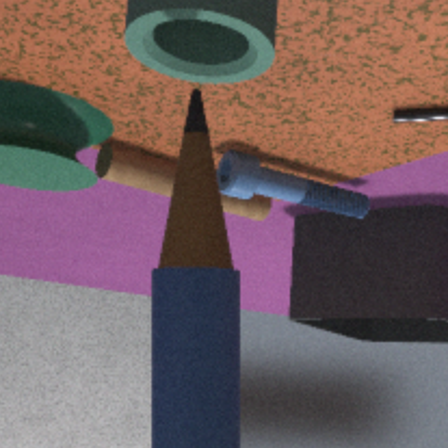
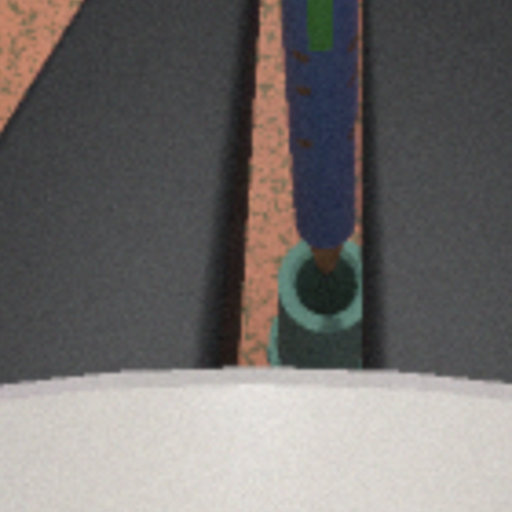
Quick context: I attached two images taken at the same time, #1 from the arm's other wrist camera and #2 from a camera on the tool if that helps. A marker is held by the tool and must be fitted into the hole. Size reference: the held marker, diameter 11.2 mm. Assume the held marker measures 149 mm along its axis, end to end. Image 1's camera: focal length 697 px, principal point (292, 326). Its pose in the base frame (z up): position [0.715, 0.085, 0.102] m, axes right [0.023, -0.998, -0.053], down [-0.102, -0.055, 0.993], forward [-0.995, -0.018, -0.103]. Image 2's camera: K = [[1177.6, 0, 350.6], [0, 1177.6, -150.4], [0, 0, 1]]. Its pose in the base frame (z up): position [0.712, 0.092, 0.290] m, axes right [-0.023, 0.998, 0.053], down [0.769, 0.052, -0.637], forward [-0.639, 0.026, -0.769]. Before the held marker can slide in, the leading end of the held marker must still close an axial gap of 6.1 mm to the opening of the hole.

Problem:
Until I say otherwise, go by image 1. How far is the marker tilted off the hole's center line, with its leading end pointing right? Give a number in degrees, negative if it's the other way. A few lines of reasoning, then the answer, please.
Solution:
Leading end at (196, 90)
30 mm back along its center line: (196, 328)
If it were straight, that would be at (179, 326)
The difference has a component of 16.8 px right
At about 8.15 px/mm, that's 16.8 / 8.15 = 2.1 mm
Its tail end leans asin(2.1 / 30) = 4° that way, so its leading end points left
Answer: -4
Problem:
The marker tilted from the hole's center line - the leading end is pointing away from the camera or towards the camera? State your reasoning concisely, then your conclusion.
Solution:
If it were straight, the marker would be seen about 66° from end-on
It's seen about 71° from end-on
Its tail end leans 71 - 66 = 5° away from the camera, so its leading end points towards the camera
Answer: Towards
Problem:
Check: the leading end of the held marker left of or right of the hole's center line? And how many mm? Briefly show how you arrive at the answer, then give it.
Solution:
Leading end at (196, 90), hole at (200, 50)
Gap along the axis ≈ 6.1 mm
Pushed straight in, it lands at (199, 44)
Its miss has a component of 1.6 px left
Scale that way ≈ 7.91 px/mm
Offset = 1.6 / 7.91 = 0.2 mm
Answer: Left, 0.2 mm
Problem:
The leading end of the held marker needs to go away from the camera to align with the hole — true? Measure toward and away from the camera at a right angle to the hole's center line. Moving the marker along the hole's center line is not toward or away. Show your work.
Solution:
Image 1: leading end at (196, 90), hole at (200, 50)
Image 2: leading end at (327, 278), hole at (326, 281)
Let g be the gap along the axis, d the offset away from image 1's camera, and s the offset to the right in image 1
s ≈ -0.2 mm
In image 1 it looks 4.8 mm out along the axis: 0.89 g + 0.45 d = 4.8
In image 2 it looks 0.7 mm out along the axis: 0.34 g + 0.94 d + 0.07 s = 0.7
Solving: g = 6.1 mm, d = -1.5 mm
Answer: Yes
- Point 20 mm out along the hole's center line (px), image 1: (190, 201)
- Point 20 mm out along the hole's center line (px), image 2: (330, 243)
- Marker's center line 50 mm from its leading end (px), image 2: (323, 136)
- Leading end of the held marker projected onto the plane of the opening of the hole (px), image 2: (326, 289)
